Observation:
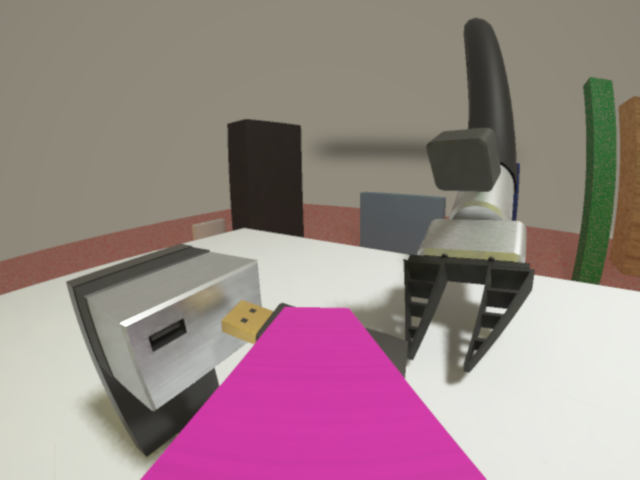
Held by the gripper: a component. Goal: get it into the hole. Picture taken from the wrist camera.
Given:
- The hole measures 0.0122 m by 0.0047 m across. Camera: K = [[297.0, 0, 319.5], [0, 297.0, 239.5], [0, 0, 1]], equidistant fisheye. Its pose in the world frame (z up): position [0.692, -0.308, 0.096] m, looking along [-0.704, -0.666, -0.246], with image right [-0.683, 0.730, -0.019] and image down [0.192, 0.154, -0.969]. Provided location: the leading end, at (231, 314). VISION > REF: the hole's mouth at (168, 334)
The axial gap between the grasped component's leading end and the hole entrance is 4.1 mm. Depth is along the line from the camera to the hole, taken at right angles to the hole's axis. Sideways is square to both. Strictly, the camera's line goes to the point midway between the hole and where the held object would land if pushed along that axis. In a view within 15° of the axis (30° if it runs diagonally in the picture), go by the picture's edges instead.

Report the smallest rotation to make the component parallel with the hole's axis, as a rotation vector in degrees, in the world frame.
[12, 3, -11]

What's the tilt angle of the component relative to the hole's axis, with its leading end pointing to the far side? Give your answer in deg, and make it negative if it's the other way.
-17

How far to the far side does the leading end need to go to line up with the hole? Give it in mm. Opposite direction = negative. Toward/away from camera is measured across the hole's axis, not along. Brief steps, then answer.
Leading end at (231, 314), hole at (168, 334)
Gap along the axis ≈ 4.1 mm
Pushed straight in, it lands at (222, 311)
Its miss has a component of 42.2 px to the far side
Scale that way ≈ 2.52 px/mm
Offset = 42.2 / 2.52 = 16.7 mm
=> -16.7

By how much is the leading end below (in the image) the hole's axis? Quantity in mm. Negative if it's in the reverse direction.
-12.1

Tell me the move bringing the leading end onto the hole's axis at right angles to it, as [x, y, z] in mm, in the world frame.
[19.7, 5.8, 2.2]

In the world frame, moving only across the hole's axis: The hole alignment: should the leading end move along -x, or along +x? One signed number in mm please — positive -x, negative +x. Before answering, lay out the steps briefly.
Move toward the bottom of the picture ≈ 12.1 mm, along [0.64, 0.19, -0.74]
Move to the far side ≈ -16.7 mm, along [-0.71, -0.21, -0.67]
x: 12.1 × 0.64 + -16.7 × -0.71 = 19.6 mm
=> -19.6

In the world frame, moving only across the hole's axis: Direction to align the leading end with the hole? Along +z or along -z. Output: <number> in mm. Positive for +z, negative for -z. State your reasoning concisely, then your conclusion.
Move toward the bottom of the picture ≈ 12.1 mm, along [0.64, 0.19, -0.74]
Move to the far side ≈ -16.7 mm, along [-0.71, -0.21, -0.67]
z: 12.1 × -0.74 + -16.7 × -0.67 = 2.2 mm
=> 2.2

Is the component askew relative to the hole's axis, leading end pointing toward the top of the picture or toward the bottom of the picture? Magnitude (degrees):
2° up

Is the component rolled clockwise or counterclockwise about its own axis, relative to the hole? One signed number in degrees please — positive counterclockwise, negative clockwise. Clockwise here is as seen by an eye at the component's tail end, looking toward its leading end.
4

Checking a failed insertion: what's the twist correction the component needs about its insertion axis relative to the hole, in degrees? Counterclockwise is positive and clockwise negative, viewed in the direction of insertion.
-4°
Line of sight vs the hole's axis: 40°
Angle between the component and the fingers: 74°
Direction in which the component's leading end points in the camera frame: [-0.95, -0.25, 0.20]
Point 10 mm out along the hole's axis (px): (192, 347)
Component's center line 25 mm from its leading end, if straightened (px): (304, 336)
